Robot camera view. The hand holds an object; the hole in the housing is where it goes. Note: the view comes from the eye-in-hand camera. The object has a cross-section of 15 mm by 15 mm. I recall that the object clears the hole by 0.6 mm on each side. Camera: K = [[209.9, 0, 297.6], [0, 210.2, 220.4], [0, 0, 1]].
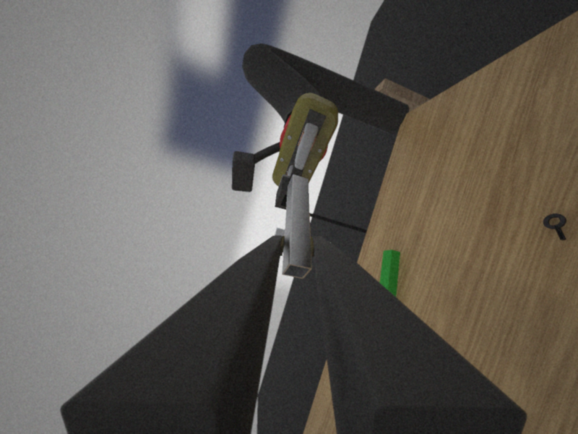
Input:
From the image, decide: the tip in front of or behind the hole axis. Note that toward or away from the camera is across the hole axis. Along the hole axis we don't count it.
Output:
In front
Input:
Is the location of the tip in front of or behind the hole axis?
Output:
In front
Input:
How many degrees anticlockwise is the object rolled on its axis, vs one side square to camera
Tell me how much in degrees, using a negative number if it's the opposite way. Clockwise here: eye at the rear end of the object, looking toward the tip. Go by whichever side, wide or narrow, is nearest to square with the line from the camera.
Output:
-20
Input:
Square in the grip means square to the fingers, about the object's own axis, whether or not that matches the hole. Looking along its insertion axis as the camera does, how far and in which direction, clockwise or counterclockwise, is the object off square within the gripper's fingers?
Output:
It's 20° clockwise off square in the fingers.
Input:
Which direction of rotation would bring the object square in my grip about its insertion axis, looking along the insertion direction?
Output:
Counterclockwise
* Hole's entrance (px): [290, 201]
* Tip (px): [297, 183]
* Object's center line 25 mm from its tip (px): [297, 202]
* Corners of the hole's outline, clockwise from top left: [285, 194], [300, 198], [295, 209], [280, 205]
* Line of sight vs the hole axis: 44°
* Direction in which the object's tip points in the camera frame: [0.01, -0.75, 0.66]
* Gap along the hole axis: 8.0 mm
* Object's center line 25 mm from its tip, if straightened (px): [297, 202]
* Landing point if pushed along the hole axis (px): [298, 177]
